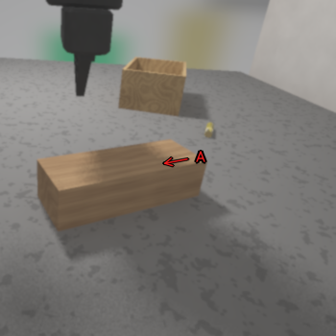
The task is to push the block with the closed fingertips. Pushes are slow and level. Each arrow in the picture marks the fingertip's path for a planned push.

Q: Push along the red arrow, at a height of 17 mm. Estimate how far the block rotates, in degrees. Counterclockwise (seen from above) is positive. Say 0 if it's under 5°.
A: 0
